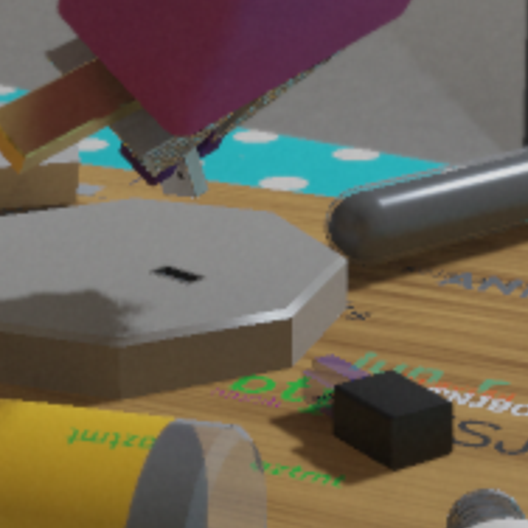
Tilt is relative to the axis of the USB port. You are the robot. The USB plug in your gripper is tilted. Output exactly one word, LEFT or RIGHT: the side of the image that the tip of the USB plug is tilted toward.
RIGHT
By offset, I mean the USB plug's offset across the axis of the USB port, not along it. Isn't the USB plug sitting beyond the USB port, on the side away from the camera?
No
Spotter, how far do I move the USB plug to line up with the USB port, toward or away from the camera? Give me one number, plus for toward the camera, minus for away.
-6 mm
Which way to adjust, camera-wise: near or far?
Far.
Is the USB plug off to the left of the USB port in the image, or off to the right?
It's off to the right.
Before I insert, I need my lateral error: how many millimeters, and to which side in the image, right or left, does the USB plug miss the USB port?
3 mm, right
